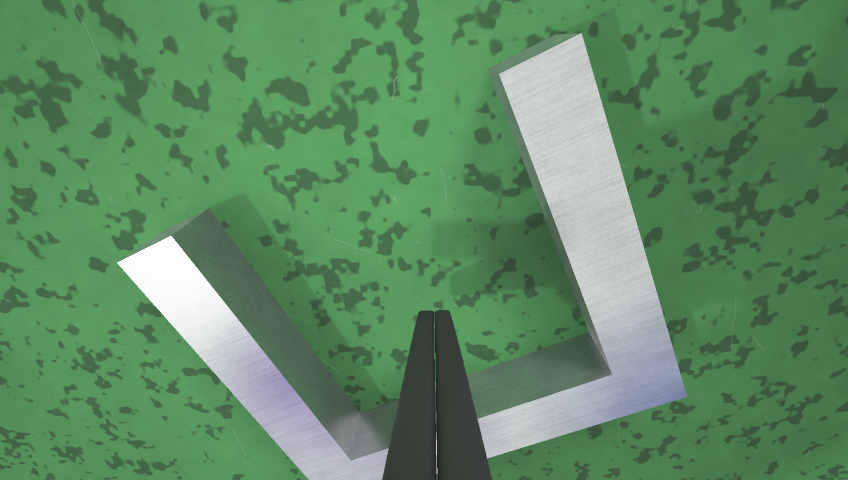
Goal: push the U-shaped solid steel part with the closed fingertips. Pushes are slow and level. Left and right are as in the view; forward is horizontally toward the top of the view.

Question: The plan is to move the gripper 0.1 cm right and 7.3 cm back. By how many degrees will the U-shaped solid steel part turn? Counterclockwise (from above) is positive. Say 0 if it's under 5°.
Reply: 0
